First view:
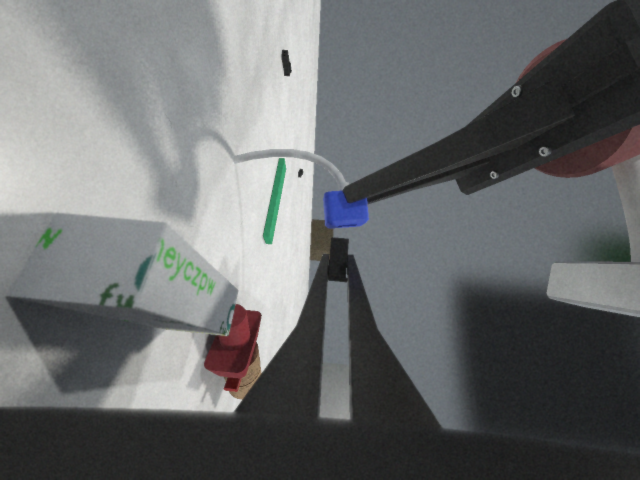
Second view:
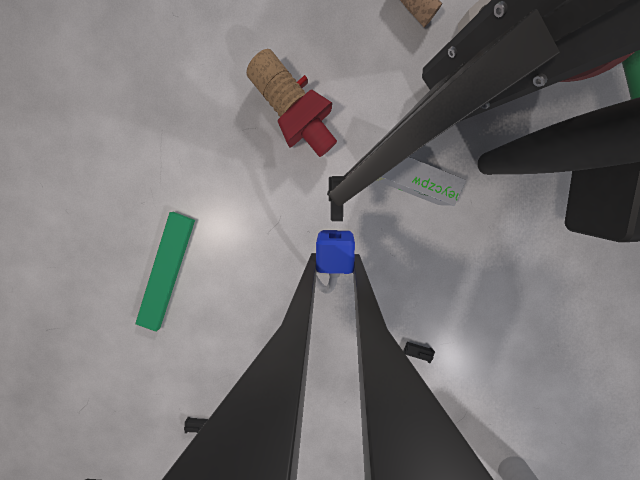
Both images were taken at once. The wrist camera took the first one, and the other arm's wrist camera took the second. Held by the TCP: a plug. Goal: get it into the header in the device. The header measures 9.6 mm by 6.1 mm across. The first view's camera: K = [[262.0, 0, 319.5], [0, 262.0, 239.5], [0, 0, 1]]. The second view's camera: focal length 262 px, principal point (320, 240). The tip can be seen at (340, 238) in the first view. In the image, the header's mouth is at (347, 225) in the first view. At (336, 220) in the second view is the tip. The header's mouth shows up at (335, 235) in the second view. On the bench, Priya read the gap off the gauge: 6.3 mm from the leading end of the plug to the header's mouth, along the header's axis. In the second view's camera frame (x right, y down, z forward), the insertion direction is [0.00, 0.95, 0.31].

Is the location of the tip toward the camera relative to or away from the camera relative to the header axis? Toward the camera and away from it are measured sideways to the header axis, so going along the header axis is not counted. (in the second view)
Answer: away
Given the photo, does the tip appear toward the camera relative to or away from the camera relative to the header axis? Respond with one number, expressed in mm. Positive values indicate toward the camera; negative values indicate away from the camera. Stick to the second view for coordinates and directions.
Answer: -4
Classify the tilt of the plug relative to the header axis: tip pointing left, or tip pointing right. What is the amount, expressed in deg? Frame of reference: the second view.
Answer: 0°
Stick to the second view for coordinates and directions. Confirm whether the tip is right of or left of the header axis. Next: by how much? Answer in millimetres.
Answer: 1 mm right
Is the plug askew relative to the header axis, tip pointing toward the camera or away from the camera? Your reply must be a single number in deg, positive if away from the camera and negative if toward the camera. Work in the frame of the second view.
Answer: -10
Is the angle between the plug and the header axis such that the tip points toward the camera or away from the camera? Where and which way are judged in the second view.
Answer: toward
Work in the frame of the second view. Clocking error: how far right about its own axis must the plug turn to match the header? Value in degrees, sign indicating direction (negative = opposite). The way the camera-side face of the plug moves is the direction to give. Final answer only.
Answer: -6
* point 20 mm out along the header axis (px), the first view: (350, 264)
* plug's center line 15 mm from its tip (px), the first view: (337, 267)
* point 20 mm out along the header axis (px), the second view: (336, 194)
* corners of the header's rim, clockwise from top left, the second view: (329, 232), (341, 232), (341, 238), (328, 238)
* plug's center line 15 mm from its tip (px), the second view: (337, 190)
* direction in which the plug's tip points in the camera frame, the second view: [-0.01, 0.99, 0.15]
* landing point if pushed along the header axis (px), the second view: (336, 232)
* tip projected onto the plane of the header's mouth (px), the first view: (339, 226)
